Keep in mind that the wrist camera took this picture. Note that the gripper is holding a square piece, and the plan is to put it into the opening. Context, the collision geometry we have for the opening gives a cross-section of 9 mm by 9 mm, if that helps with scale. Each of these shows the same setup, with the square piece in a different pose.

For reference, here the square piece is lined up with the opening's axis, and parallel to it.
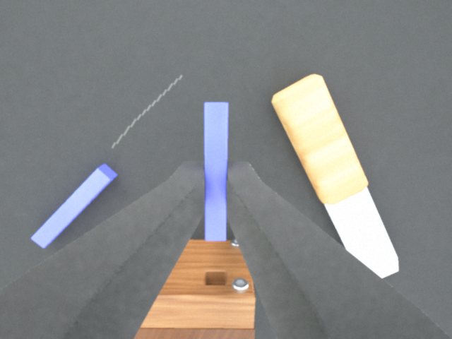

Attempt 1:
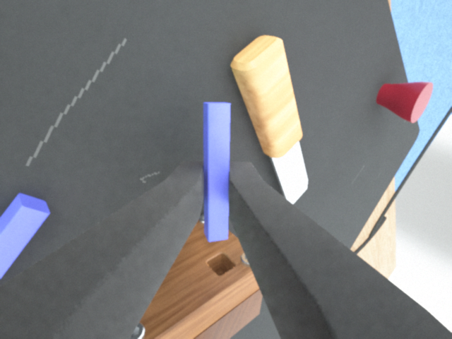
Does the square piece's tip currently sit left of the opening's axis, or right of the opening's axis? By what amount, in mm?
Left, 2.6 mm

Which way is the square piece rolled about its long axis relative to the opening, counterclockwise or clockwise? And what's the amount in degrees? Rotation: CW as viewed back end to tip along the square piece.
Clockwise, 23°

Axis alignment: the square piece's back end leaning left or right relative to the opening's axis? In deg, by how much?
Left, 2°

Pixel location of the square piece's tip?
(215, 235)

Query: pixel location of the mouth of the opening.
(220, 263)

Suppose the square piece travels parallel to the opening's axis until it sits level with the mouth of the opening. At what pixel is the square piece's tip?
(215, 257)

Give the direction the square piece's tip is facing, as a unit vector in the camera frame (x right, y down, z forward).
[-0.02, 0.96, 0.27]

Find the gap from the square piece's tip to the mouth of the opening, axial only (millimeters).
12.3 mm

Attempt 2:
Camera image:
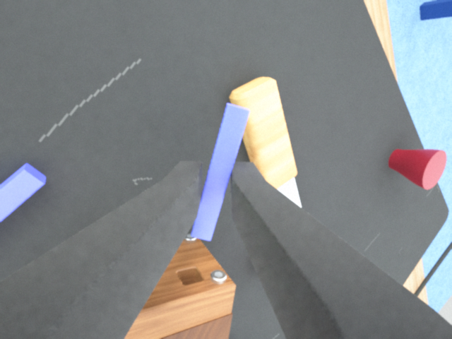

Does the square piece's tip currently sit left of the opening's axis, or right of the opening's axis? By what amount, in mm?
Right, 2.7 mm

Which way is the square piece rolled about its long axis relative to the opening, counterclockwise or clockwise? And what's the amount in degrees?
Clockwise, 29°

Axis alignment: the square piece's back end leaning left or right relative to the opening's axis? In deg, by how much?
Right, 8°

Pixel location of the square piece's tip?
(201, 233)

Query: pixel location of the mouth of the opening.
(190, 275)

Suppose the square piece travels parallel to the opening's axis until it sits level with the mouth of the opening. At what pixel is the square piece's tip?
(196, 272)

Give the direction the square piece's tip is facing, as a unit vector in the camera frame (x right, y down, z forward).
[-0.27, 0.92, 0.28]

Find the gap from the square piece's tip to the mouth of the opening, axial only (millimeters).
18.6 mm

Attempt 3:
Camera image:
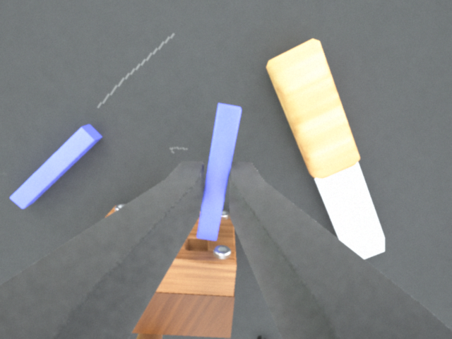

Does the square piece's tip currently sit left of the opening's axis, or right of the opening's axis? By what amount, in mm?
Right, 3.6 mm

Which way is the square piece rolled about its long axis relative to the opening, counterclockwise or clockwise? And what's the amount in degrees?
0°

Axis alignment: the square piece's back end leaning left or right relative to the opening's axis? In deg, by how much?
Right, 6°

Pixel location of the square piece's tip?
(207, 233)

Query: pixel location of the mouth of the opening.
(197, 243)

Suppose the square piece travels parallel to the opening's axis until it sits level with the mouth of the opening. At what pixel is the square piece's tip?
(206, 243)

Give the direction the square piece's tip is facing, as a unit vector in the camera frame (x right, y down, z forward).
[-0.17, 0.93, 0.34]

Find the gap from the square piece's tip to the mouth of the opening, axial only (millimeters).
4.4 mm

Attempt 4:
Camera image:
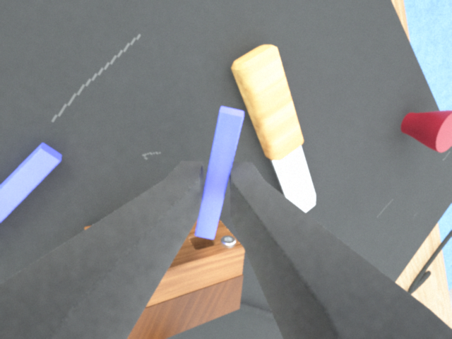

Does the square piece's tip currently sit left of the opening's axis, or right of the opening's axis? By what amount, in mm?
Right, 1.4 mm

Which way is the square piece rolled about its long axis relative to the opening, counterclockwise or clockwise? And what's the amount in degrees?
Clockwise, 30°

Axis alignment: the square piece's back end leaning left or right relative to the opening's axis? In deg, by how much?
Right, 8°

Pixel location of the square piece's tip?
(205, 231)

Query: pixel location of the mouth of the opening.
(201, 241)

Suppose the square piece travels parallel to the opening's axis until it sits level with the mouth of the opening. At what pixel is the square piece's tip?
(204, 246)

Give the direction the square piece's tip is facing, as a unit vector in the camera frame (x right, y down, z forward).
[-0.20, 0.88, 0.44]

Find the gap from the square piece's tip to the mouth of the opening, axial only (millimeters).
7.9 mm

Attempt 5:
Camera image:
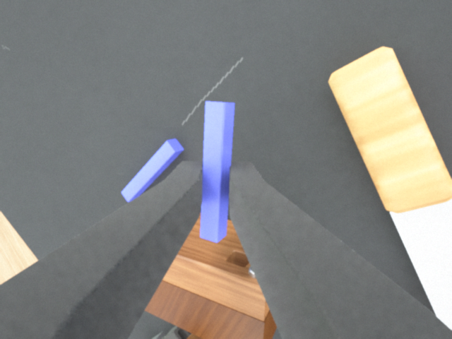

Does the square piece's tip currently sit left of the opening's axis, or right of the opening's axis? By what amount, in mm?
Left, 11.0 mm

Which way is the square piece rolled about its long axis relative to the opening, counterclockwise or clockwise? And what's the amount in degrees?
Clockwise, 1°

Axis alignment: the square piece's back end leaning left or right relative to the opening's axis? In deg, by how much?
Right, 1°

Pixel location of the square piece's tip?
(213, 235)

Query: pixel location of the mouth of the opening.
(239, 258)

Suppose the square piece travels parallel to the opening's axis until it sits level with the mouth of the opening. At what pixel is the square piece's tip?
(212, 259)

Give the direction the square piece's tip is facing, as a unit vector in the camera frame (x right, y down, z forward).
[-0.06, 0.97, 0.22]

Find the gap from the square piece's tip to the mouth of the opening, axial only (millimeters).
10.7 mm

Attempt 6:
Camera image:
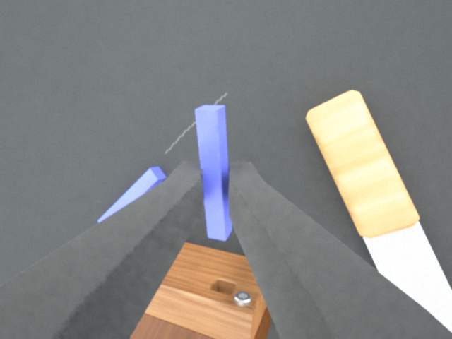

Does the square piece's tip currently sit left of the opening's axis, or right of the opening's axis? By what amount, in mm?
Left, 3.1 mm

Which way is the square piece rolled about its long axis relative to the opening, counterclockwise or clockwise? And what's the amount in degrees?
Counterclockwise, 1°

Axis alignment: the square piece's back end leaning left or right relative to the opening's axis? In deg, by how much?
Left, 7°

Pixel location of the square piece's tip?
(219, 233)

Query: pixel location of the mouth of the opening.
(223, 285)

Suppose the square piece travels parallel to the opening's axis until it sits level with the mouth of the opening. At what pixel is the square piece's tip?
(216, 281)

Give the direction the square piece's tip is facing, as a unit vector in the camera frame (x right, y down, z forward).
[0.06, 0.92, 0.40]

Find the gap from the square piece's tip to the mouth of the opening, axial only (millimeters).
21.7 mm

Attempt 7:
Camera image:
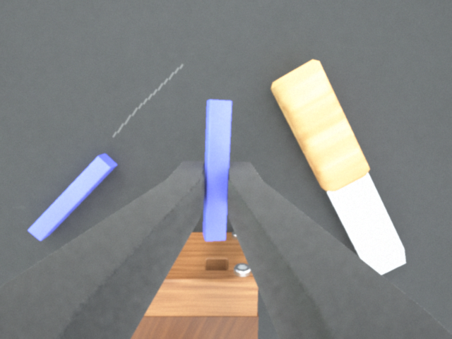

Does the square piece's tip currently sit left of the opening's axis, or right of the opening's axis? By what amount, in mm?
Left, 1.0 mm

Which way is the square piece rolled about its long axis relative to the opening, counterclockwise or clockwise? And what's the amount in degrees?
Counterclockwise, 11°

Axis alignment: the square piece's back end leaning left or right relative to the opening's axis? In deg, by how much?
Right, 2°

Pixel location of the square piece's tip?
(214, 236)

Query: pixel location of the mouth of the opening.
(216, 263)

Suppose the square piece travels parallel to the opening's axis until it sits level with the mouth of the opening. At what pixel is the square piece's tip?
(214, 265)

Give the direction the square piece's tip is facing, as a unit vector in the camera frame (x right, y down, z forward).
[-0.04, 0.99, 0.16]

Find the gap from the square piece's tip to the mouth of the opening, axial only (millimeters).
12.7 mm
